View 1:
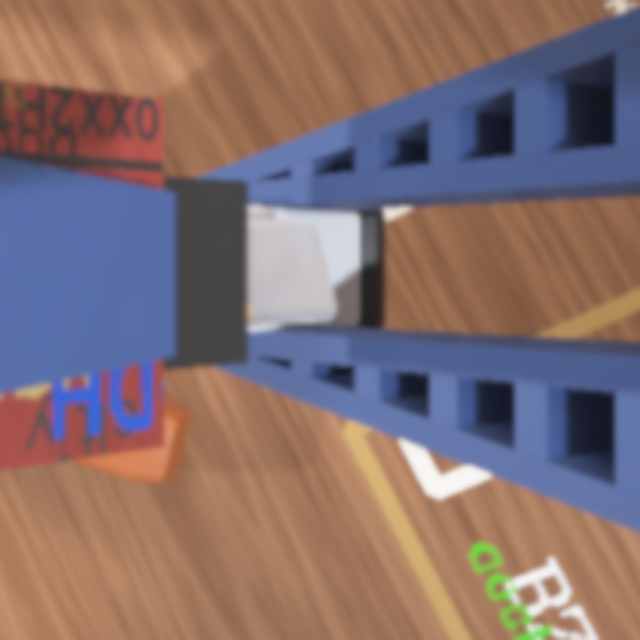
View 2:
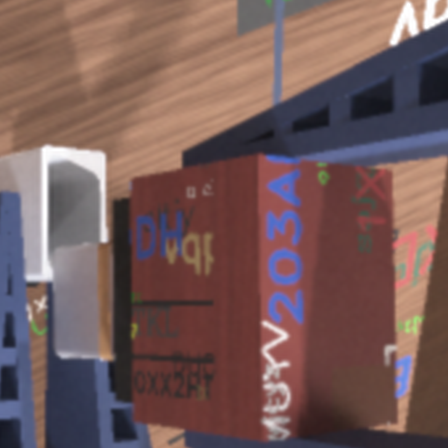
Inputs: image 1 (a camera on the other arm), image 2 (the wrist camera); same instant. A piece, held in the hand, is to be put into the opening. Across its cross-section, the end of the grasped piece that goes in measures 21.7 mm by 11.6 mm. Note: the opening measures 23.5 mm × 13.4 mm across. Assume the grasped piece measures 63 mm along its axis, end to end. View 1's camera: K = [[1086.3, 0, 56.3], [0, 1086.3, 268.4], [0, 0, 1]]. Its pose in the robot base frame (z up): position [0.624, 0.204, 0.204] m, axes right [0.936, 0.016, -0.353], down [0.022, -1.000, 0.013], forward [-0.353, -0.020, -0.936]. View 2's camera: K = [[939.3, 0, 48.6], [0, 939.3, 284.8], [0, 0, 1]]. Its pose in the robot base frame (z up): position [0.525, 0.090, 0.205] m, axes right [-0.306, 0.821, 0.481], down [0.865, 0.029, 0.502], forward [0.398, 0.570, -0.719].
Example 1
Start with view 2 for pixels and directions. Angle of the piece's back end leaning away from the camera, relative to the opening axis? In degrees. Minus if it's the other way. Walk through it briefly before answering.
Leading end at [75, 301]
50 mm back along its center line: [262, 298]
If it were straight, that would be at [263, 300]
The difference has a component of 0.9 px toward the camera
At about 4.4 px/mm, that's 0.9 / 4.4 = 0.2 mm
Its back end leans asin(0.2 / 50) = 0° that way
Final answer: 0
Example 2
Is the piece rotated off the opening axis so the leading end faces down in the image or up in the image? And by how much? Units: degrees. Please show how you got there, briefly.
Leading end at [75, 301]
50 mm back along its center line: [262, 298]
If it were straight, that would be at [263, 300]
The difference has a component of 2.6 px up in the image
At about 6.33 px/mm, that's 2.6 / 6.33 = 0.4 mm
Its back end leans asin(0.4 / 50) = 0° that way
Final answer: 0°
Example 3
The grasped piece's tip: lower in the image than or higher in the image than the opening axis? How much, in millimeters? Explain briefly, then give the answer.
Leading end at [75, 301], opening at [74, 213]
Gap along the axis ≈ 0.4 mm
Pushed straight in, it lands at [74, 301]
Its miss has a component of 87.5 px down in the image
Scale that way ≈ 4.95 px/mm
Offset = 87.5 / 4.95 = 17.7 mm
Final answer: 17.7 mm lower
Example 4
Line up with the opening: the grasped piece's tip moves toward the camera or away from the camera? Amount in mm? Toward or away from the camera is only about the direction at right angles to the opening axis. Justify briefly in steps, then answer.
View 2: leading end at [75, 301], opening at [74, 213]
View 1: leading end at [267, 270], opening at [167, 268]
Let g be the gap along the axis, d the offset away from view 2's camera, and s the offset downward in view 2
s ≈ 17.7 mm
In view 2 it looks -2.1 mm out along the axis: 0.6 g + 0.8 d - 0.06 s = -2.1
In view 1 it looks 0.2 mm across the axis (down is positive): -1.0 d - 0.08 s = 0.2
Solving: g = 0.4 mm, d = -1.6 mm
Final answer: 1.6 mm away
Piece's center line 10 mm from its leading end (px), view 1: [209, 271]
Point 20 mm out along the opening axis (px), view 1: [49, 268]
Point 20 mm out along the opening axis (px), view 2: [138, 205]
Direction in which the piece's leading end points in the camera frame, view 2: [-0.57, 0.02, 0.82]
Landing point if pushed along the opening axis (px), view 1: [269, 270]
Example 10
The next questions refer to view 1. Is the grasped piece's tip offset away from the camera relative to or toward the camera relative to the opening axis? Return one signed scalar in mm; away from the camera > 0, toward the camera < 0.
-17.7
